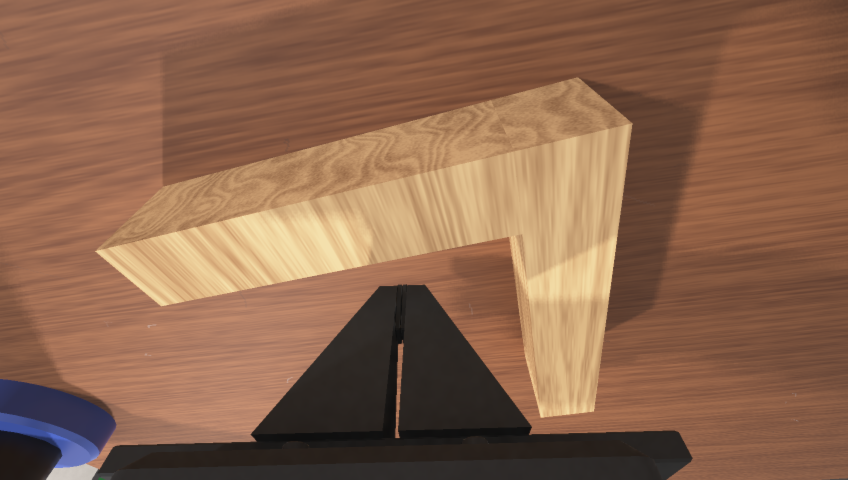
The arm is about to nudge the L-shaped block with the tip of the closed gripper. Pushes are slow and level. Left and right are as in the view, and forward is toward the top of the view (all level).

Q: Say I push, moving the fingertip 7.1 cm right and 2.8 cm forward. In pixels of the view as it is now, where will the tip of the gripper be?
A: (639, 227)

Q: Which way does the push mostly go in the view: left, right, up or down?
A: right

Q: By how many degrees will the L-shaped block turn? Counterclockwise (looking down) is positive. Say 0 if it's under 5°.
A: 0
